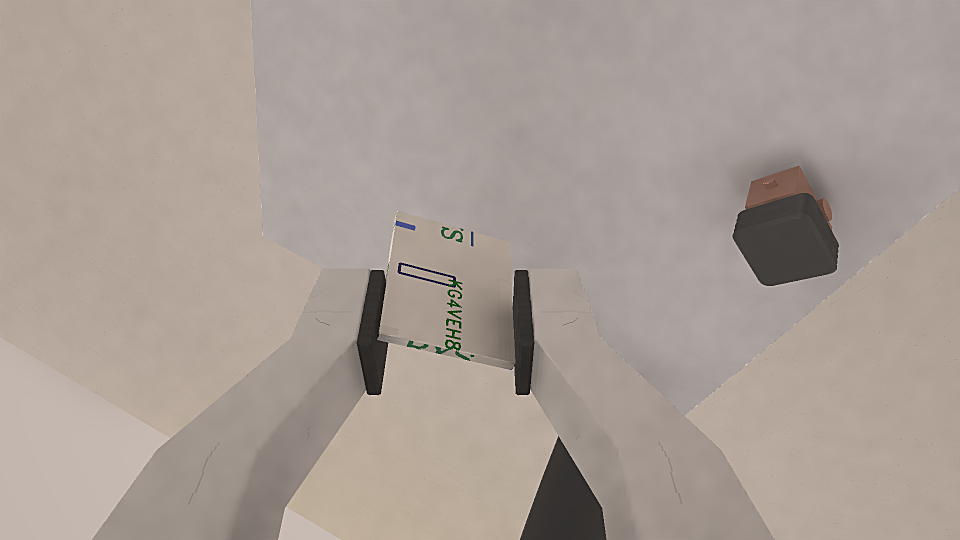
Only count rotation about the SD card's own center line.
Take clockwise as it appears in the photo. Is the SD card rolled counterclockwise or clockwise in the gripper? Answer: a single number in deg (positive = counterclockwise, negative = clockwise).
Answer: -20

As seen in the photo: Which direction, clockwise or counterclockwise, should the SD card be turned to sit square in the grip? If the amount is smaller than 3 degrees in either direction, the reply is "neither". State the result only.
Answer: counterclockwise
